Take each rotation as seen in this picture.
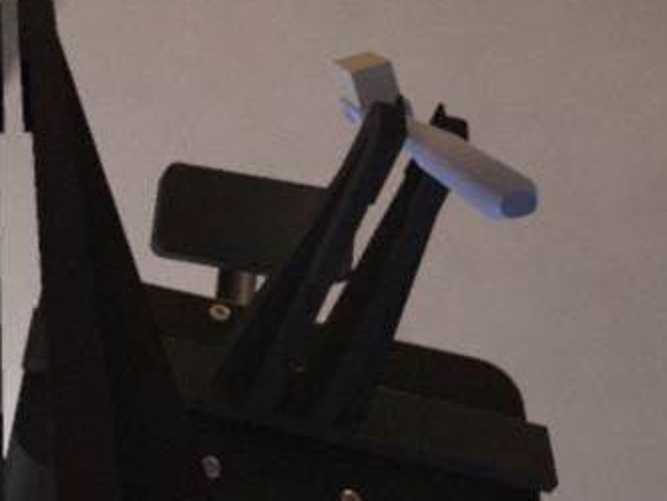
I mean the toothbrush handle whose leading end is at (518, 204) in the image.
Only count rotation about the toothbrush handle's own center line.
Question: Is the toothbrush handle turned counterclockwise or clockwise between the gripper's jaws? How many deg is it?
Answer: Counterclockwise, 29°
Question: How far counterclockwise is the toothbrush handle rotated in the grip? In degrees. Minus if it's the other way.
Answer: 29
